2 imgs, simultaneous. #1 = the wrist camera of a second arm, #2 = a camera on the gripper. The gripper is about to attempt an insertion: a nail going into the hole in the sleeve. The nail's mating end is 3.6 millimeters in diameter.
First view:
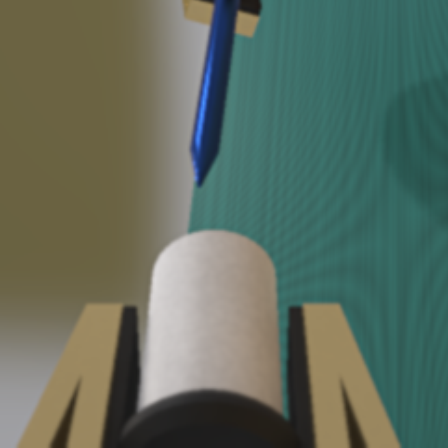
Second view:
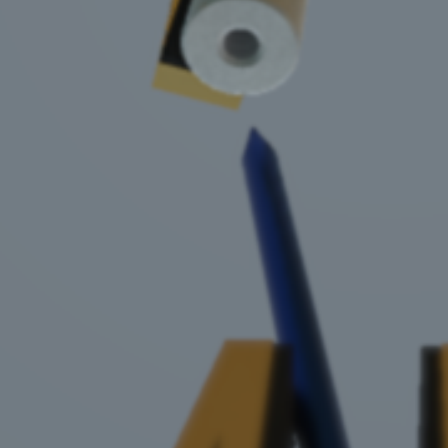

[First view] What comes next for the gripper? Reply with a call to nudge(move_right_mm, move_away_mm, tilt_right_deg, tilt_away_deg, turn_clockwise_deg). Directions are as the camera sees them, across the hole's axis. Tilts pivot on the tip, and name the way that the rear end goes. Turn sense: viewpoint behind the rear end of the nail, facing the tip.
nudge(2.1, 3.1, -4, 13, 0)
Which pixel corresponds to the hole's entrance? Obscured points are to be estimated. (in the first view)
x=214, y=276
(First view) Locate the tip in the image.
x=199, y=186
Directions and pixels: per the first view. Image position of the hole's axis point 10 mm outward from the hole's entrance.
x=216, y=215
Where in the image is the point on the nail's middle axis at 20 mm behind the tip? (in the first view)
x=216, y=68
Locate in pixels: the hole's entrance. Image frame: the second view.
x=240, y=47
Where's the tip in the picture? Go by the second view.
x=252, y=129
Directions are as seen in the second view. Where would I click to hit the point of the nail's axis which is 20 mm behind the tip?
x=281, y=255
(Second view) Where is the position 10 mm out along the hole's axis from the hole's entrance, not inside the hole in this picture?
x=229, y=98
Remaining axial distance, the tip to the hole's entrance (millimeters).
11.2 mm
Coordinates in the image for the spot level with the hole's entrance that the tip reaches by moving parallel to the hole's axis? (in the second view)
x=264, y=69
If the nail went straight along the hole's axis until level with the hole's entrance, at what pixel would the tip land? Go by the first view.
x=195, y=252
